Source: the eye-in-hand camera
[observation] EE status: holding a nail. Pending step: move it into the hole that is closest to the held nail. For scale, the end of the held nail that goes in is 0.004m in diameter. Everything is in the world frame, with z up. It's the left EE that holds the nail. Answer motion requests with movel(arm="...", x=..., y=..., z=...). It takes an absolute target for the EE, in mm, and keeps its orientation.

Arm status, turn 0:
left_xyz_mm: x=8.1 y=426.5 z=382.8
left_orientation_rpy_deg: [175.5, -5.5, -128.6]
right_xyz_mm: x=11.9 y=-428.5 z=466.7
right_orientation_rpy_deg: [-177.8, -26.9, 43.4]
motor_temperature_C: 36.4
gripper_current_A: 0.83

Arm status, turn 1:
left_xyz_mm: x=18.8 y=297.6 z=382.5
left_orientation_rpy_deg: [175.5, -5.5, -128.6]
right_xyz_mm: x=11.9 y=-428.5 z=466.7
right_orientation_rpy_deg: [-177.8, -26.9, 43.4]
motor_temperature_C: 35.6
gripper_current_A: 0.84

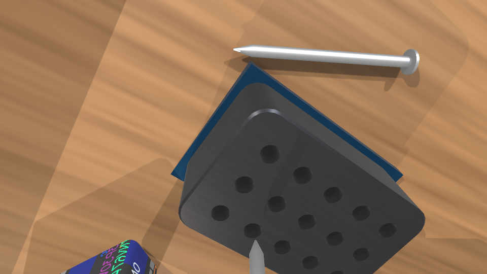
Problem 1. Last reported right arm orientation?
[-177.8, -26.9, 43.4]
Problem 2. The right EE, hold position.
movel(arm="right", x=11.9, y=-428.5, z=466.7)
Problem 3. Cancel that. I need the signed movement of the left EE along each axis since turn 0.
x=10.7 y=-128.9 z=-0.3
